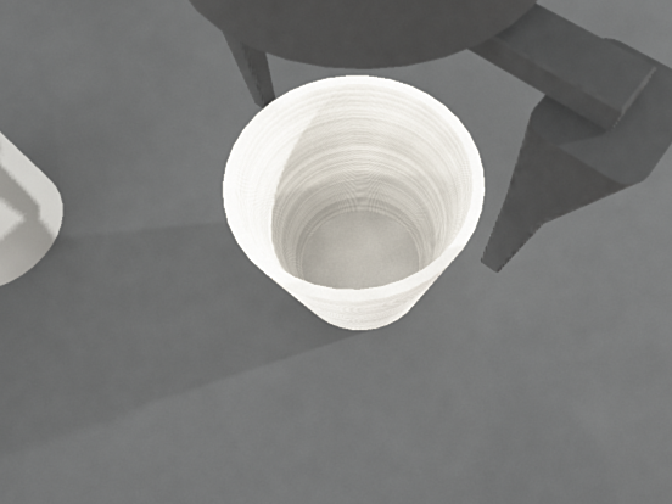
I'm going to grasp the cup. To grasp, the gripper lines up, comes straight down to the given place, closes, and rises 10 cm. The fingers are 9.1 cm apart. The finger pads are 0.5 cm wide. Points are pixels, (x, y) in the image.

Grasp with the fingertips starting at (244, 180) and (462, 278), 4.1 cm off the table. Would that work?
Yes
